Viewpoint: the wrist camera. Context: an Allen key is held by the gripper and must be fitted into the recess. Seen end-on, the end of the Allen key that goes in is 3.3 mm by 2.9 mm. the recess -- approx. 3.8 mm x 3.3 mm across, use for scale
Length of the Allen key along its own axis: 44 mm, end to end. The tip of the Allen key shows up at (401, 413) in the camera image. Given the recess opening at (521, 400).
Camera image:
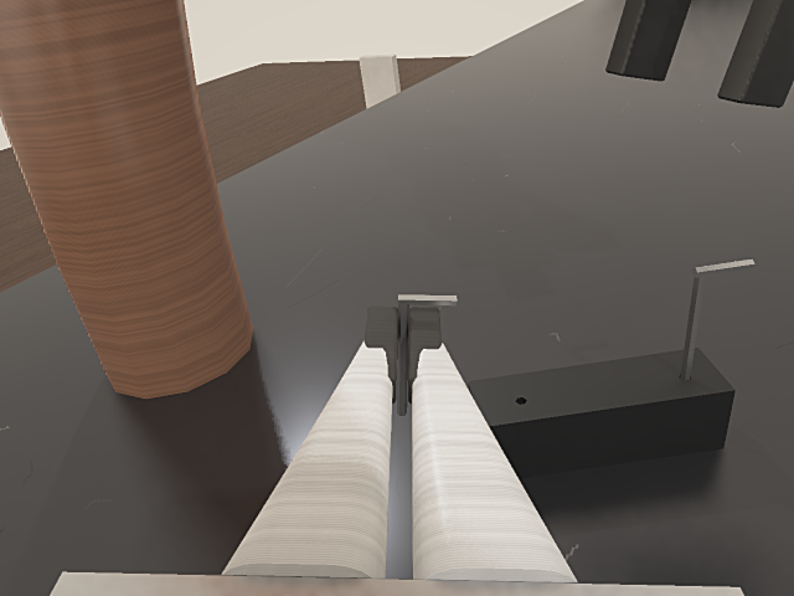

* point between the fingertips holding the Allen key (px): (403, 318)
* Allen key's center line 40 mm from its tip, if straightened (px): (384, 308)
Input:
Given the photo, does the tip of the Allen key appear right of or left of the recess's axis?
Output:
left
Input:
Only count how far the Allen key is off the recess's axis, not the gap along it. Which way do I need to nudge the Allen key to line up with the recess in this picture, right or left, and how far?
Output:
Right, 39 mm
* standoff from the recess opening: 2 mm
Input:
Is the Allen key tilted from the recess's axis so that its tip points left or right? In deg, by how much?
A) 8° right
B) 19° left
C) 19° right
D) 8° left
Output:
D
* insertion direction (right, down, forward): [0.13, 0.85, 0.51]
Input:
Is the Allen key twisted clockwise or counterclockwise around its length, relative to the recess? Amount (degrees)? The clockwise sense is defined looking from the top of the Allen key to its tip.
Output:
Hard to tell from this view: probably between 30° clockwise and 12° counterclockwise. A closer look or another angle would help.
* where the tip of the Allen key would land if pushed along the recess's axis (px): (402, 418)
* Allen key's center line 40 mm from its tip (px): (403, 307)
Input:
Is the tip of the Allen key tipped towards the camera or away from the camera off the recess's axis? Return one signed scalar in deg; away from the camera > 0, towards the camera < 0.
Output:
0
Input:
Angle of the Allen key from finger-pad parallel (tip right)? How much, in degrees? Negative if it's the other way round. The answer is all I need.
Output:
0
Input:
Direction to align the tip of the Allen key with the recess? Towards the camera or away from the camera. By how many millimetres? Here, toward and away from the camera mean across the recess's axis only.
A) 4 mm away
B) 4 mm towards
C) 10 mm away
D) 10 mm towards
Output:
A
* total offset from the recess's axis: 39 mm
